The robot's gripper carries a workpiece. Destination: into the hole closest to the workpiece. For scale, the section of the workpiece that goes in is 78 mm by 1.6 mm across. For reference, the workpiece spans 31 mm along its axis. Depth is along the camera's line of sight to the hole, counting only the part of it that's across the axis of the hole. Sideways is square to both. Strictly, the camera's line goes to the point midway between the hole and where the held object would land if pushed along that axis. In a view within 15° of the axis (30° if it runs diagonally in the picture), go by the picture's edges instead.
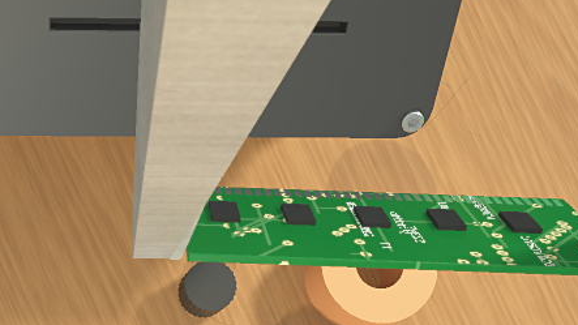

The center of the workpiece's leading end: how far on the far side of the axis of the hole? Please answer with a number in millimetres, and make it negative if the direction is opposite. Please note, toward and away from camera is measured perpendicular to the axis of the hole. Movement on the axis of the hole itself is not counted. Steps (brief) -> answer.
Leading end at (369, 195), hole at (199, 26)
Gap along the axis ≈ 77.5 mm
Pushed straight in, it lands at (283, 65)
Its miss has a component of 78.6 px to the far side
Scale that way ≈ 3.51 px/mm
Offset = 78.6 / 3.51 = 22.4 mm
=> 22.4

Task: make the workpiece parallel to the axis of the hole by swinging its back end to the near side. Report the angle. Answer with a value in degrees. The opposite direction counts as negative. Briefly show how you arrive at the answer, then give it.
Leading end at (369, 195)
30 mm back along its center line: (410, 262)
If it were straight, that would be at (420, 273)
The difference has a component of 13.9 px to the near side
At about 4.48 px/mm, that's 13.9 / 4.48 = 3.1 mm
Its back end leans asin(3.1 / 30) = 6° that way, so its leading end points to the far side
=> -6

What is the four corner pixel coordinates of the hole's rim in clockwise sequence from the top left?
(51, 18), (346, 22), (344, 33), (51, 29)
